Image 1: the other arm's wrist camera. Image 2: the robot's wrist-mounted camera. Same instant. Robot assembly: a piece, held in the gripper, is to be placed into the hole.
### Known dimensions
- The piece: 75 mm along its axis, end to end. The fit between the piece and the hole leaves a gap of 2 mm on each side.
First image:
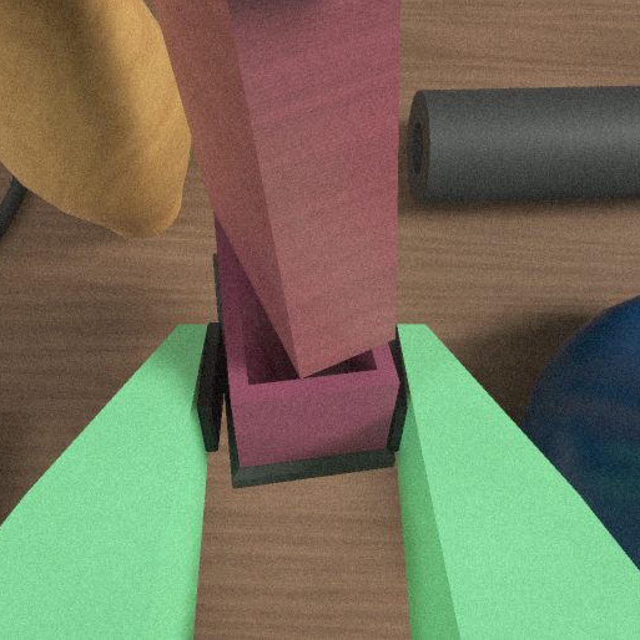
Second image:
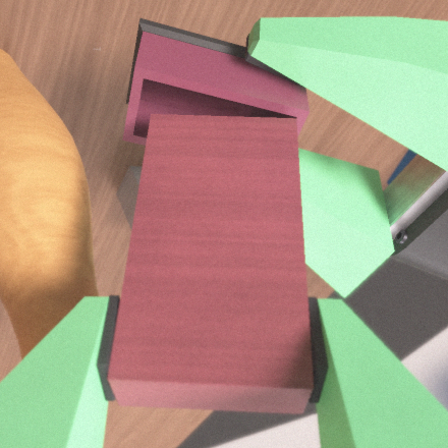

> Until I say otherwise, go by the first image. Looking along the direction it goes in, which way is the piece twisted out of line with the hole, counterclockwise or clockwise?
It's twisted 14.7° counterclockwise out of line.
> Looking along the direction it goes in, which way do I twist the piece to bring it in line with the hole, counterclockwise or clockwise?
Twist it 14.7° clockwise.
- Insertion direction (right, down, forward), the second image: [0.02, -0.76, 0.64]
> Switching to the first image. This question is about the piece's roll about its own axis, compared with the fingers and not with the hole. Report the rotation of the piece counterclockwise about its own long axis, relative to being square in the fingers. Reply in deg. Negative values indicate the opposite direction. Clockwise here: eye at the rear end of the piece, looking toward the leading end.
0.2
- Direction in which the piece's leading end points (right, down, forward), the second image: [0.05, -0.83, 0.55]
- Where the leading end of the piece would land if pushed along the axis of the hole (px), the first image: (293, 281)
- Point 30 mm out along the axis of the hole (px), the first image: (291, 102)
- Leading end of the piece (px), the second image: (223, 136)
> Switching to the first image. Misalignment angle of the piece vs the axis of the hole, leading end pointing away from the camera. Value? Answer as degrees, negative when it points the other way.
1.3
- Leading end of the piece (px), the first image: (293, 266)
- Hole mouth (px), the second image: (213, 126)
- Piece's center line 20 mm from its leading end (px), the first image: (276, 163)
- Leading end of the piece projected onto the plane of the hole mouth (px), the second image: (223, 129)
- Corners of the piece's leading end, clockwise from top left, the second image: (151, 113), (296, 117), (289, 157), (155, 153)
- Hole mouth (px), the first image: (292, 267)
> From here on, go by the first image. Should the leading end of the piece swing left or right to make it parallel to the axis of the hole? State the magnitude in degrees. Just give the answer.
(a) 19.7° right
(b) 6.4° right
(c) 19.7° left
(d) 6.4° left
d
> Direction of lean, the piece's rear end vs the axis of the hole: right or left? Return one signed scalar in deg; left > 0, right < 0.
6.4
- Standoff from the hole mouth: 3 mm
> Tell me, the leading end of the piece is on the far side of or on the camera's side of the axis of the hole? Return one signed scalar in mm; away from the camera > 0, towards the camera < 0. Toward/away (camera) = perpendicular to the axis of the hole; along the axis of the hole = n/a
-3
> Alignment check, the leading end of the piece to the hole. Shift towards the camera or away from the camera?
Away
